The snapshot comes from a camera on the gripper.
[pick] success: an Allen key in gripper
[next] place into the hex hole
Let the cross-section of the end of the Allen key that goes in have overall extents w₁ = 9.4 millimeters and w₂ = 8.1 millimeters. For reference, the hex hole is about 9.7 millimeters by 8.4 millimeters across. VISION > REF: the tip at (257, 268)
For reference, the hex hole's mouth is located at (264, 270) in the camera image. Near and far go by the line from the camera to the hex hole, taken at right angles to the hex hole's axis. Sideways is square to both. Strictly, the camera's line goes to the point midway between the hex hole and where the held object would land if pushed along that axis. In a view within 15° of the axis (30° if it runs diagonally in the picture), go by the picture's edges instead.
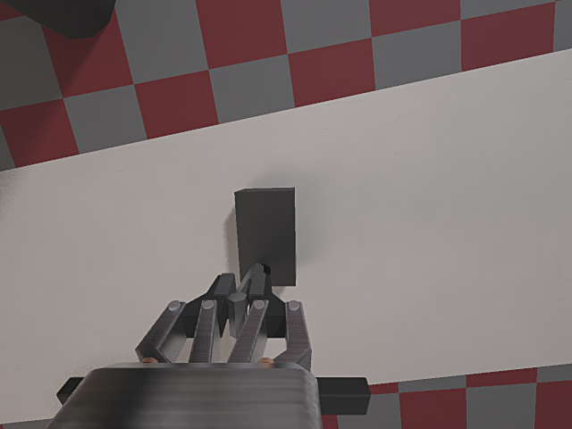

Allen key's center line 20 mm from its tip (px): (250, 283)
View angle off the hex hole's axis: 26 degrees
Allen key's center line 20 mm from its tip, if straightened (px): (252, 283)
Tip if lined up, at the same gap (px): (263, 273)
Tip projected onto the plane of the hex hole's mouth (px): (258, 266)

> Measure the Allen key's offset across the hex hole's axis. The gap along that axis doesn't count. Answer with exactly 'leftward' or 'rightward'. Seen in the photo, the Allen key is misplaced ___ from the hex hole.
leftward

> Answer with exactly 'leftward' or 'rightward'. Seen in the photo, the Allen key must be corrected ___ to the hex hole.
rightward

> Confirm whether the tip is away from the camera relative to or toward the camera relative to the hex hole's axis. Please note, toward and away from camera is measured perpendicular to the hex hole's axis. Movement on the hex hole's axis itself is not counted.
Toward

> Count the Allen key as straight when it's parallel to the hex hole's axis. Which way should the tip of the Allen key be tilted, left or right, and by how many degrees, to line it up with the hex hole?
Left, 3 degrees

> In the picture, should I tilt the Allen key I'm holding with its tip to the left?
Yes
